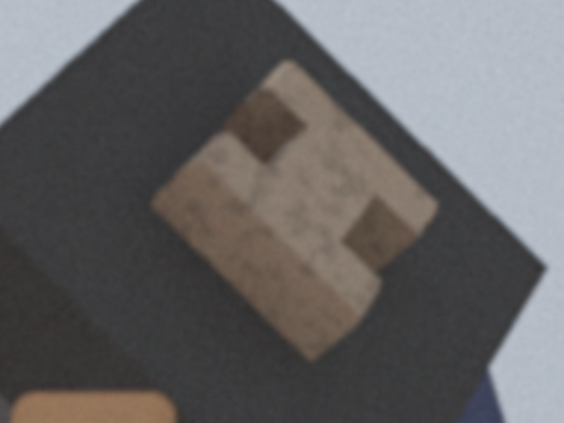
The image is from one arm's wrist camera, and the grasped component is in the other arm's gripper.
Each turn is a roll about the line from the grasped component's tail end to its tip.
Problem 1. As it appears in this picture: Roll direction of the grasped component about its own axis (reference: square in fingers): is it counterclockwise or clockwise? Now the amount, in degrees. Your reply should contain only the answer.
Clockwise, 27.4 degrees
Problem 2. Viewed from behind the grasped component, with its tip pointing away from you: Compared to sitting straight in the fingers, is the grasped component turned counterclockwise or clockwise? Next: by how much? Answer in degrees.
Counterclockwise, 27.4 degrees
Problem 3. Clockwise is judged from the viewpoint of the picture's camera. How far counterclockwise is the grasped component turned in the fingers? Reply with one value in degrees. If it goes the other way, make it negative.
-27.4
